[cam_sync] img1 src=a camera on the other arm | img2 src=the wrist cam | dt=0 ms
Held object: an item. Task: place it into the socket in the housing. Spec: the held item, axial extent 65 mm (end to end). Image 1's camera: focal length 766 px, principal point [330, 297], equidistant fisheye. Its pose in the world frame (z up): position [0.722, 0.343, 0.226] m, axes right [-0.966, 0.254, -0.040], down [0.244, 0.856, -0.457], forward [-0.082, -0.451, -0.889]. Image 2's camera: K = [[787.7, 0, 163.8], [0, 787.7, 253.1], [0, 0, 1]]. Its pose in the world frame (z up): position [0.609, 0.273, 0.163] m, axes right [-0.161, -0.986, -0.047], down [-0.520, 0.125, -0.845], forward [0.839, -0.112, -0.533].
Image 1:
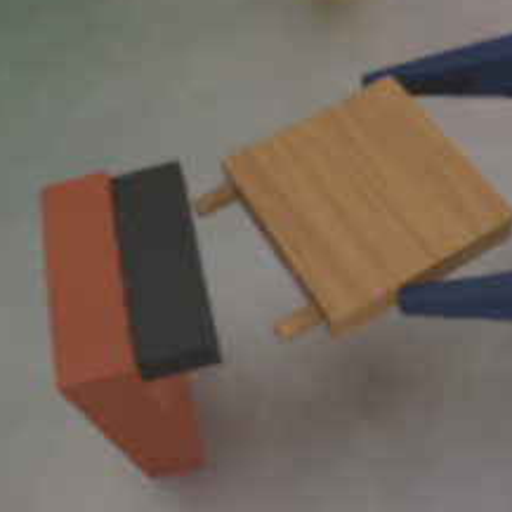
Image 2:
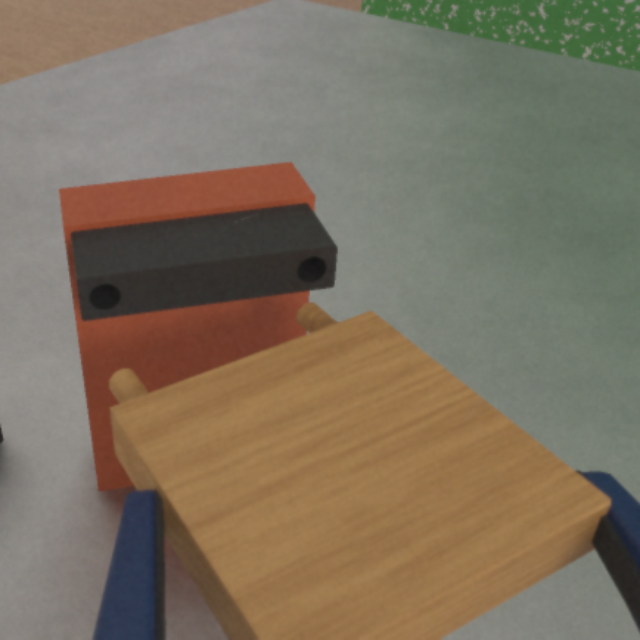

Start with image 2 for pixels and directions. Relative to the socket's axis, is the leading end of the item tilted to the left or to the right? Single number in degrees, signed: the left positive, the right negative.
17
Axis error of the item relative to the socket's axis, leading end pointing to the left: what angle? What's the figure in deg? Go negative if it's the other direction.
17
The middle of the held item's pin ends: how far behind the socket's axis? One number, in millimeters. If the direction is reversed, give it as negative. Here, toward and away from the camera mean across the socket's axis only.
9.4
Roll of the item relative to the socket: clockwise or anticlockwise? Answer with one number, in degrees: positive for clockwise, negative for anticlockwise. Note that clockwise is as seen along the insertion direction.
0
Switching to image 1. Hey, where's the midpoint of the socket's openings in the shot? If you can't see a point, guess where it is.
[199, 256]
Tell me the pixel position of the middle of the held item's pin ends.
[234, 269]
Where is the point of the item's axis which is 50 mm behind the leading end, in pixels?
[403, 176]
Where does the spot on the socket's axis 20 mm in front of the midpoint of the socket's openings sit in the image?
[282, 235]
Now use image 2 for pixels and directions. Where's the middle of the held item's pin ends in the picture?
[217, 343]
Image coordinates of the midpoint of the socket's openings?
[209, 283]
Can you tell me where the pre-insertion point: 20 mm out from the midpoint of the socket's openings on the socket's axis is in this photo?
[233, 345]
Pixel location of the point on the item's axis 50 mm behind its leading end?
[385, 527]
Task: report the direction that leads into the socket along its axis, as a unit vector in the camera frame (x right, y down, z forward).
[-0.16, -0.52, 0.84]
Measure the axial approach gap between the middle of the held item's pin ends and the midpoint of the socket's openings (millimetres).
7.0 mm
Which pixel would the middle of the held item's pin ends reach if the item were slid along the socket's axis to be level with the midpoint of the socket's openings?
[210, 322]
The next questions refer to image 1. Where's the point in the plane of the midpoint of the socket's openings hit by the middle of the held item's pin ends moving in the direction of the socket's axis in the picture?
[206, 276]
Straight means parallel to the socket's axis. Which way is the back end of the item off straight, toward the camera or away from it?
Away from the camera, by 9°.
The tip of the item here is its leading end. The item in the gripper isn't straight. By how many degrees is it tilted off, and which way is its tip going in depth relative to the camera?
9°, tip toward the camera
